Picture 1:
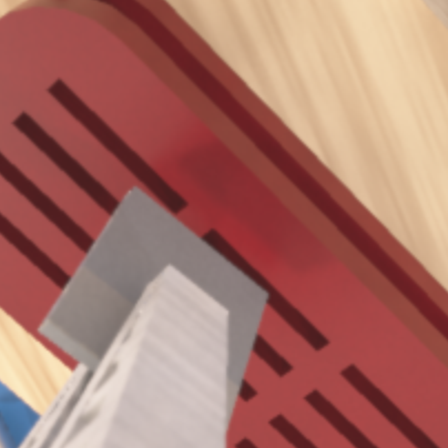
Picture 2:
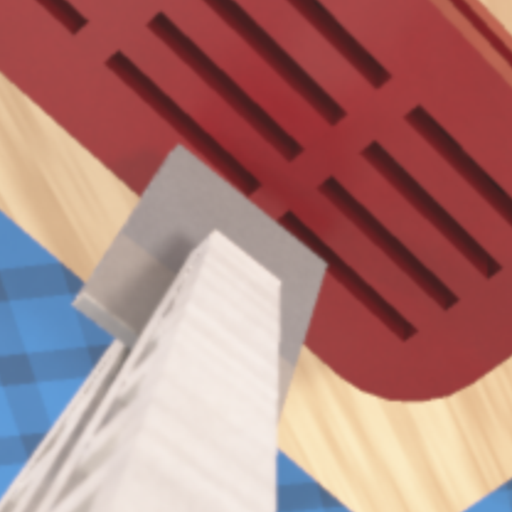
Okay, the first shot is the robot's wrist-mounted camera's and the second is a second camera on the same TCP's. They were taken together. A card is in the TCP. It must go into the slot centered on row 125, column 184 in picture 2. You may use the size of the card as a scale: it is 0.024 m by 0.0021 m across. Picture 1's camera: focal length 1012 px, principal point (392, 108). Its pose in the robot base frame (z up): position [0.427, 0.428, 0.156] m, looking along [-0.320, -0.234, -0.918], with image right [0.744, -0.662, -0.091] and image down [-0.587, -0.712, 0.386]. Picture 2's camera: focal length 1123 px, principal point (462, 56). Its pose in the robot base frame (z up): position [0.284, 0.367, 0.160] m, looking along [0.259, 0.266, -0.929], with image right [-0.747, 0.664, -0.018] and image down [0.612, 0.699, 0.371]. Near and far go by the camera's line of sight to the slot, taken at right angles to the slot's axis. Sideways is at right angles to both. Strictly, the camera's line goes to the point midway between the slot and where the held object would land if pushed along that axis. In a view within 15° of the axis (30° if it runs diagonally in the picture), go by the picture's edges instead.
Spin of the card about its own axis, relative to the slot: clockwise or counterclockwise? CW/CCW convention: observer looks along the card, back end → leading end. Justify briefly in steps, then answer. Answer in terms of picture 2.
Across its leading end, its midline runs from (174, 148) to (321, 268)
Matched to the slot, that would run from (179, 143) to (316, 272)
So it's rolled about 5° counterclockwise
Answer: counterclockwise
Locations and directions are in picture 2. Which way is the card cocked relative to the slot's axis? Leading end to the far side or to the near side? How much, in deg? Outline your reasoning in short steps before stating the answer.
If it were straight, the card would be seen about 32° from end-on
It's seen about 33° from end-on
Its back end leans 33 - 32 = 1° to the far side, so its leading end points to the near side
Answer: 1° to the near side
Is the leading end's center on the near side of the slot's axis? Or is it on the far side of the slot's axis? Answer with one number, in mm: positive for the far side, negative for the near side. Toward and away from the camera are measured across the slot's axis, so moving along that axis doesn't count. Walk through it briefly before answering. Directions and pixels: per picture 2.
Picture 2: leading end at (249, 209), slot at (184, 125)
Picture 1: leading end at (198, 244), slot at (266, 291)
Let g be the gap along the axis, d the offset away from picture 2's camera, and s the offset to the right in picture 2
s ≈ 11.7 mm
In picture 2 it looks 5.4 mm out along the axis: 0.49 g + 0.87 d - 0.07 s = 5.4
In picture 1 it looks -2.8 mm out along the axis: 0.58 g - 0.81 d - 0.1 s = -2.8
Solving: g = 4.0 mm, d = 4.9 mm
Answer: +4.9
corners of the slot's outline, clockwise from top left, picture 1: (199, 238), (212, 227), (331, 342), (317, 352)
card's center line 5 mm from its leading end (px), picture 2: (240, 230)
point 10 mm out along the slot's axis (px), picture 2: (163, 161)
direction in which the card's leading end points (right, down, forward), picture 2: [0.05, -0.38, 0.92]
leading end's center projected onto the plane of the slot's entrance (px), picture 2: (255, 193)
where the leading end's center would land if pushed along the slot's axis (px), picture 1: (206, 230)
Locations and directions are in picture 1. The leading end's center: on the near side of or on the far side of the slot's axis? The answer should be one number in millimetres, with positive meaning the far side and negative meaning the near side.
-5.5
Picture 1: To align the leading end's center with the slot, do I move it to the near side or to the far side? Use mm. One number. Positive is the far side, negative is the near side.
+5.5
